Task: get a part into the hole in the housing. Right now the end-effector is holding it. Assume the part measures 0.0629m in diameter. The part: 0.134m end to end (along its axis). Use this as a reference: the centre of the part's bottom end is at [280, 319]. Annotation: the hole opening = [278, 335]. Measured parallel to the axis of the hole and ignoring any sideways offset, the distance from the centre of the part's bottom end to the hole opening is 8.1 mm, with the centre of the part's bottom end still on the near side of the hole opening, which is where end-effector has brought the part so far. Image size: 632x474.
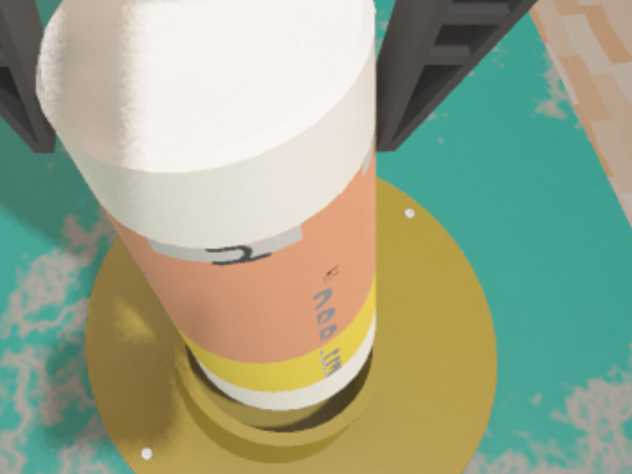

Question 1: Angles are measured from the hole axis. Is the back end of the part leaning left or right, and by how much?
Left, 12°
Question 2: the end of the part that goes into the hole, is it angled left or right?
right
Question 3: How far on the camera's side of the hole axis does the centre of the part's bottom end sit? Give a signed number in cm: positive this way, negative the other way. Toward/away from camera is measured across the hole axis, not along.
-0.28
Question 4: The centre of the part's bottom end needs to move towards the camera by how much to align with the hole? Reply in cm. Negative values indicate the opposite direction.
0.28
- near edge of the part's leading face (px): [257, 402]
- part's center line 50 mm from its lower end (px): [260, 249]
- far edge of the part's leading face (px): [301, 246]
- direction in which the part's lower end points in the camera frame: [0.20, 0.53, 0.82]
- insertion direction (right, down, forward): [0.00, 0.48, 0.88]
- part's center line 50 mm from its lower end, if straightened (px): [298, 258]
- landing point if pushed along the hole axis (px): [278, 327]
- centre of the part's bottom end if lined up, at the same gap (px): [281, 328]
